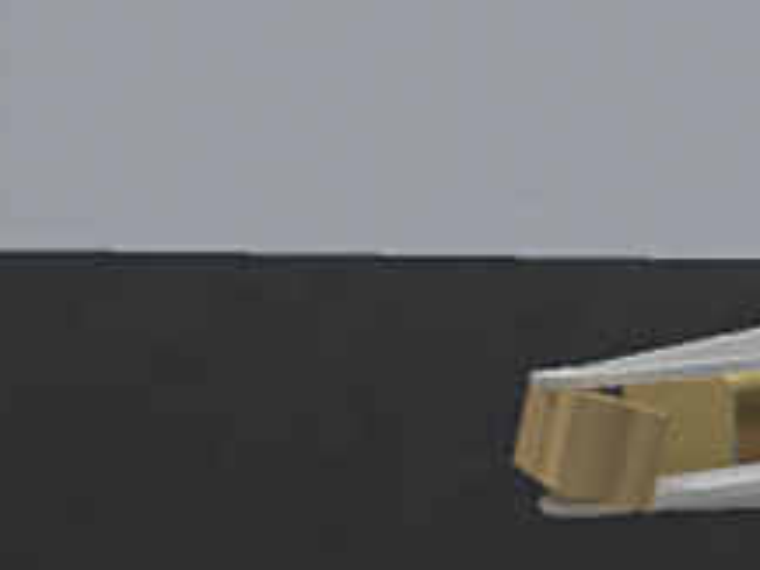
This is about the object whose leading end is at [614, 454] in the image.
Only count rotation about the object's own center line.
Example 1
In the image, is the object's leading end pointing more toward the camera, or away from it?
toward

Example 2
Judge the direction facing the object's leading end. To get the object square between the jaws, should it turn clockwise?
no

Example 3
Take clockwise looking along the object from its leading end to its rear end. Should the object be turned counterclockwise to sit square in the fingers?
yes
